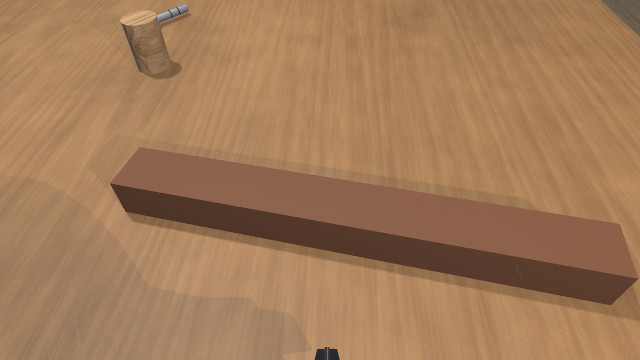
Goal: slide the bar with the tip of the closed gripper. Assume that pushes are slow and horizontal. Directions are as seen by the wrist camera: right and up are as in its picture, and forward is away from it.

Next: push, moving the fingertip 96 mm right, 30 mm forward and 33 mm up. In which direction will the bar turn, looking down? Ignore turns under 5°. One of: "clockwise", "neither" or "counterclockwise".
counterclockwise

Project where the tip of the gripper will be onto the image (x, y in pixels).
[560, 244]

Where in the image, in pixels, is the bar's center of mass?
[348, 217]
